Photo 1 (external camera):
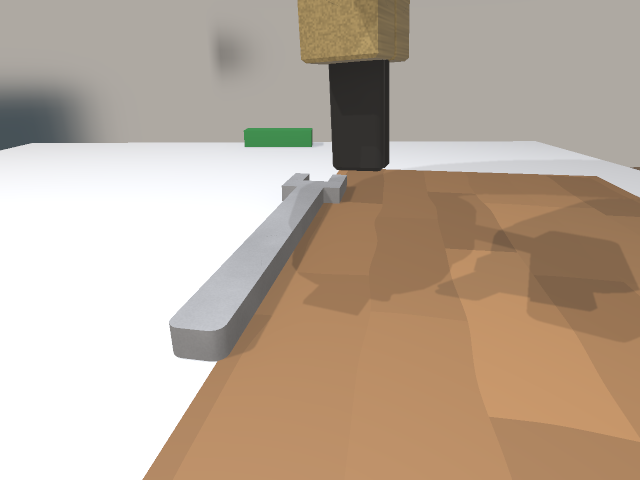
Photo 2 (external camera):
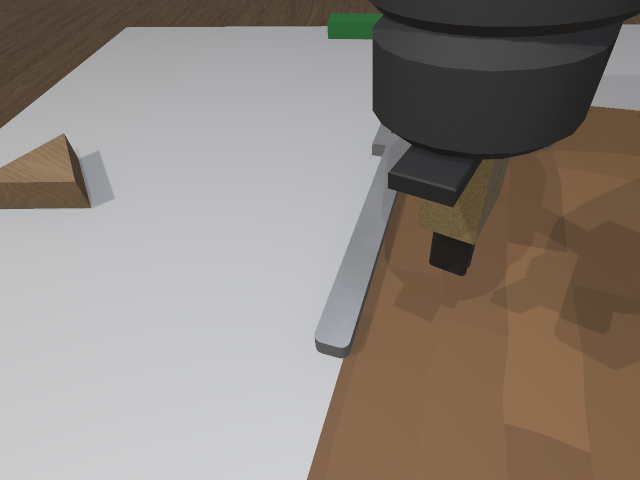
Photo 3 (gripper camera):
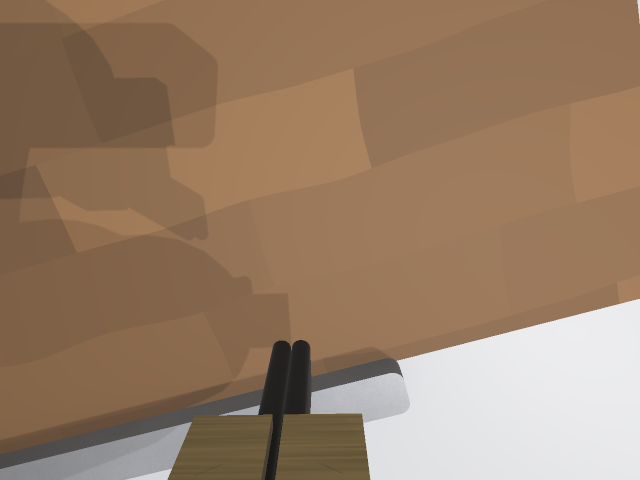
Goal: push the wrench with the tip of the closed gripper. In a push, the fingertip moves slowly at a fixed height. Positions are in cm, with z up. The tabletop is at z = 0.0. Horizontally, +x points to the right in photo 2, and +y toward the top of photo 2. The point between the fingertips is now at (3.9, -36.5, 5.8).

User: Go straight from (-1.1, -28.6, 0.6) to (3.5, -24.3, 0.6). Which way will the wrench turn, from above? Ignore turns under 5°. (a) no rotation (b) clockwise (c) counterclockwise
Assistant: a
